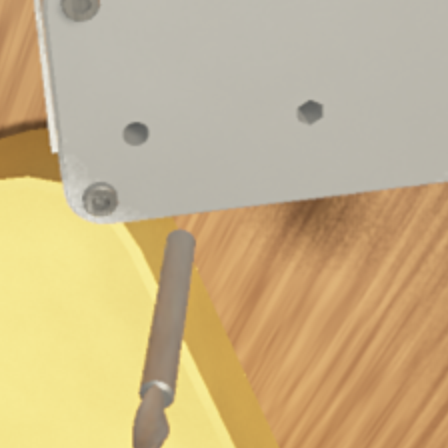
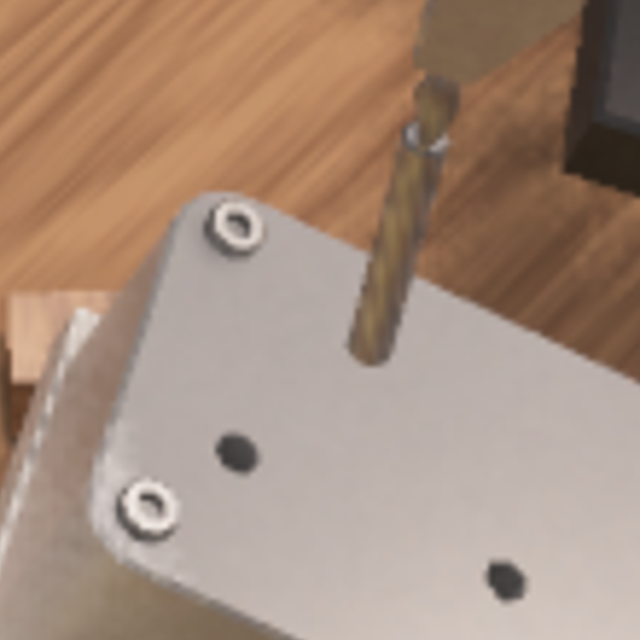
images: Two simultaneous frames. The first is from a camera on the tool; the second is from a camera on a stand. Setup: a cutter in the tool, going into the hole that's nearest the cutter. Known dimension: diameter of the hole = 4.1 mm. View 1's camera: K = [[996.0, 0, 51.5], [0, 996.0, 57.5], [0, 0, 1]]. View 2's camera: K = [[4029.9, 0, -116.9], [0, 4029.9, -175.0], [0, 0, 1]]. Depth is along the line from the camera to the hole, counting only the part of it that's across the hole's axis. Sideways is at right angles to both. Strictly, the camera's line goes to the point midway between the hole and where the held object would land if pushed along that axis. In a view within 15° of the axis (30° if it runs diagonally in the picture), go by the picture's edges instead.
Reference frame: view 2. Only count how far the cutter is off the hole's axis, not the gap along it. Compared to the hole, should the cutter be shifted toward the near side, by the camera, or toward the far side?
Toward the far side, 2.1 mm.
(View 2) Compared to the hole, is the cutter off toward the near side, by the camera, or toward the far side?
Toward the near side, 2.1 mm.
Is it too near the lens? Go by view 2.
Yes
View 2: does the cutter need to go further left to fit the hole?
yes
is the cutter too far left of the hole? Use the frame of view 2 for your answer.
no
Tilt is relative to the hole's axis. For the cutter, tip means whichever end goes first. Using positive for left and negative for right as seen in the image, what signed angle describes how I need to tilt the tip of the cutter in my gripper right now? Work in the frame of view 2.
15°
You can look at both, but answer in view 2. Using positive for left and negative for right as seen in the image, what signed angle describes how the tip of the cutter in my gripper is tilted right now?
-15°
